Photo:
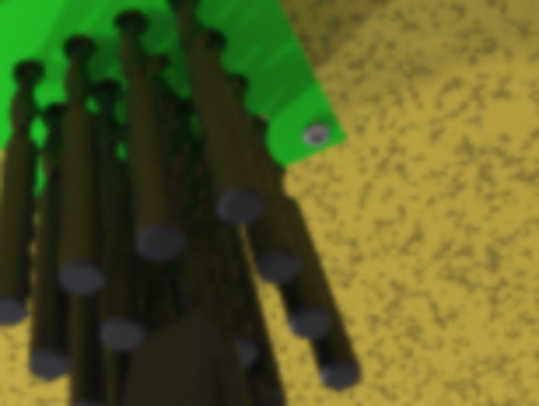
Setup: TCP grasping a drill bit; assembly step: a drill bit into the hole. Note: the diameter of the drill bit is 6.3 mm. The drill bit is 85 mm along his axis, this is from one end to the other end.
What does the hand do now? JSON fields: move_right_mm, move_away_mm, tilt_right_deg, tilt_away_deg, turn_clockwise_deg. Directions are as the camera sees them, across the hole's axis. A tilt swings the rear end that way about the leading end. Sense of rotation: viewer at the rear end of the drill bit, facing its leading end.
{"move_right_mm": 0.0, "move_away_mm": 0.0, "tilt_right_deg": -1, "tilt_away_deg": 0, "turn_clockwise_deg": 0}

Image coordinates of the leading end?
(160, 84)

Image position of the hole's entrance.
(157, 68)

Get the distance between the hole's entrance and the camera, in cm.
17.5 cm

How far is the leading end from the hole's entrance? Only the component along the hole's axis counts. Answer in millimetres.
6.4 mm

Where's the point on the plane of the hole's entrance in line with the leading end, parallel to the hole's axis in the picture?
(157, 68)

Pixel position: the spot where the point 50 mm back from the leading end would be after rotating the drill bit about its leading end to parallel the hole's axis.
(193, 266)
